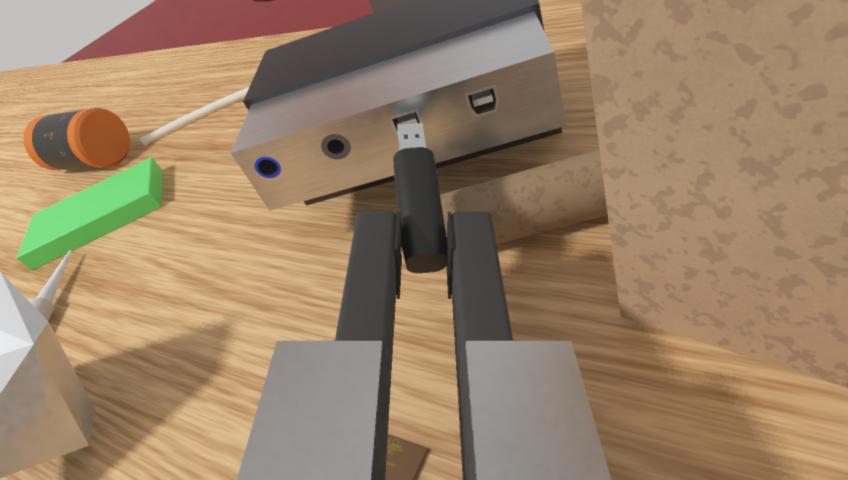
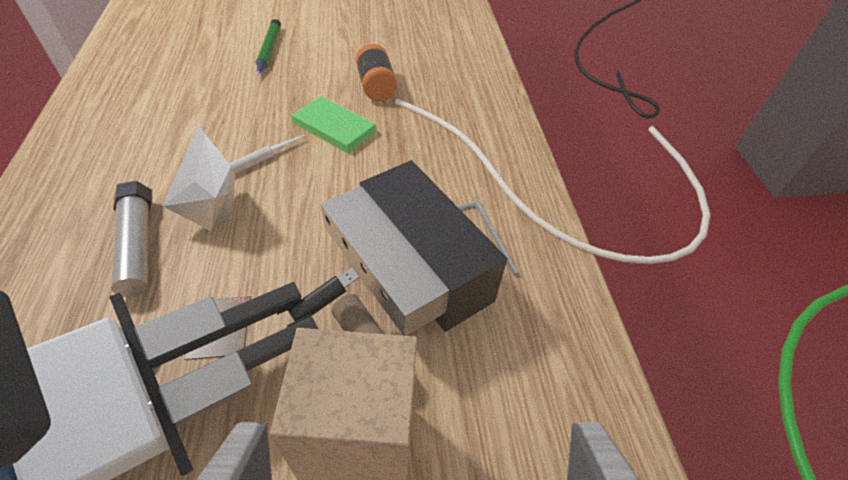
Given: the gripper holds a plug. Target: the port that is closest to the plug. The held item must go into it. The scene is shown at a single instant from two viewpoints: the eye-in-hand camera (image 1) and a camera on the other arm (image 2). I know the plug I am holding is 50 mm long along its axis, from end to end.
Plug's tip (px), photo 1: (409, 131)
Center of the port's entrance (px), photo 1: (407, 125)
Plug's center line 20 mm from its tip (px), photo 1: (416, 179)
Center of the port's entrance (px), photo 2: (363, 268)
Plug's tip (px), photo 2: (356, 272)
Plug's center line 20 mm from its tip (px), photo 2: (331, 290)
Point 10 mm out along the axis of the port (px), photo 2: (350, 275)
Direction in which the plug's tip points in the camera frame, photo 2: [0.80, -0.57, 0.18]
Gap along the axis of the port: 6.3 mm
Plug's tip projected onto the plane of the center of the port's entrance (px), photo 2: (364, 268)
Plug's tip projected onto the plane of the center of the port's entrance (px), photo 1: (409, 121)

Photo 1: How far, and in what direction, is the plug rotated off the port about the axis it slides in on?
18 degrees clockwise

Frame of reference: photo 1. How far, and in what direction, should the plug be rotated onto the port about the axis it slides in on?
18 degrees counterclockwise

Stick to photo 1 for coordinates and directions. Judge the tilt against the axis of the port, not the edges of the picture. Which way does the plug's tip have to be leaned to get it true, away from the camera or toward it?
Away

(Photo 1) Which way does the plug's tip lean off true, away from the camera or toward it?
Toward

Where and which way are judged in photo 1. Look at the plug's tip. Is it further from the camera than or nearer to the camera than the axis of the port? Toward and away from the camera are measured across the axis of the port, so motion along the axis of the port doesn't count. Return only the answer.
Nearer

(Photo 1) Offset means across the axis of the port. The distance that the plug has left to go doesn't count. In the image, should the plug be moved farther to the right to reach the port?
No
